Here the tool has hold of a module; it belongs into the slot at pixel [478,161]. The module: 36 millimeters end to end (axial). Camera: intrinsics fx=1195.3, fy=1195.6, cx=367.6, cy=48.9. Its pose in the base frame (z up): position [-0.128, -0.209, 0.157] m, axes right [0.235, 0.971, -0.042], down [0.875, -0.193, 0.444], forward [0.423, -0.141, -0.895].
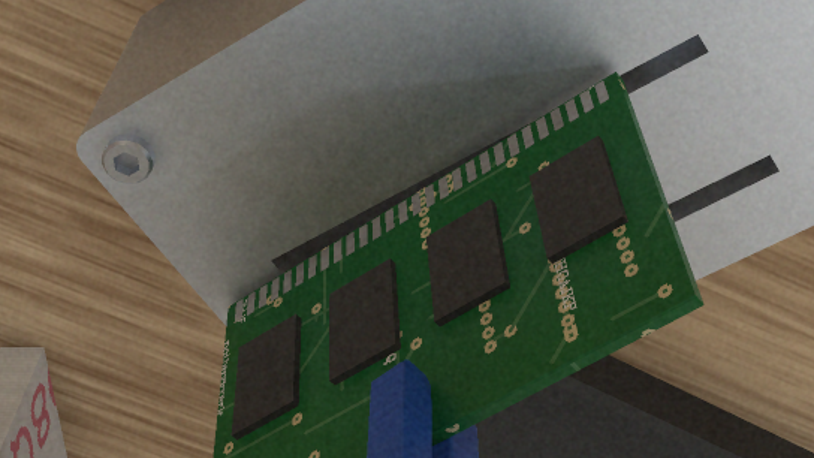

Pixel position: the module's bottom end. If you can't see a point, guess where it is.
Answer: [413, 199]
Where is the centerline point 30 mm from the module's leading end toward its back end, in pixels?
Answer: [430, 393]
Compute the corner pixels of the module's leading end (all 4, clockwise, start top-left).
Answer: [233, 302], [608, 74], [616, 83], [241, 309]
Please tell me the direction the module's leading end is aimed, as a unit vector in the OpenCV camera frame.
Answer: [-0.02, -0.54, 0.84]
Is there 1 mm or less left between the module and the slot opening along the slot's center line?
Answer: yes
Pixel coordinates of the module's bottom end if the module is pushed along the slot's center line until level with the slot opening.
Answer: [413, 195]
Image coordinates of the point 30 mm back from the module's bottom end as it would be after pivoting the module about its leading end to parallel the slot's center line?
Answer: [411, 368]
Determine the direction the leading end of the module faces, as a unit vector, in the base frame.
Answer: [-0.13, -0.04, -0.99]
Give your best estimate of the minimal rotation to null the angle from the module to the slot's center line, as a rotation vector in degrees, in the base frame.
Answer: [2, -7, 0]
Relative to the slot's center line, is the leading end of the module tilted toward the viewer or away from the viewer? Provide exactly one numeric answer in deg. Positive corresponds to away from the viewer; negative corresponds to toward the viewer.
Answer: -7
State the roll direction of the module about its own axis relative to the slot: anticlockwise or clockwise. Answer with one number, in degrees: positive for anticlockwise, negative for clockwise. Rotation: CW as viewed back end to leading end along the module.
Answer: 4
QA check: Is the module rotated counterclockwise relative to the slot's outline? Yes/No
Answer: Yes
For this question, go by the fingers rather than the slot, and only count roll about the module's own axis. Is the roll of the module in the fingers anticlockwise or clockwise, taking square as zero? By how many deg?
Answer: clockwise, 5°
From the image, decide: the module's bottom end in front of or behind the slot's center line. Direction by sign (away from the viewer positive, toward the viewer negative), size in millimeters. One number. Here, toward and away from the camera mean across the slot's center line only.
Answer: 4.6
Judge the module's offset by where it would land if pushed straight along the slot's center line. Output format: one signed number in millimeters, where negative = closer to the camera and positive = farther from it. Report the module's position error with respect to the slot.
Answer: 4.6
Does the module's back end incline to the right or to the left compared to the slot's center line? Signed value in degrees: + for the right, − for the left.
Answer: 3
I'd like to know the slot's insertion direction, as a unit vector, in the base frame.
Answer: [0.00, 0.00, -1.00]
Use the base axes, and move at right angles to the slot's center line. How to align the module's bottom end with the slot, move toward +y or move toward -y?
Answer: +y
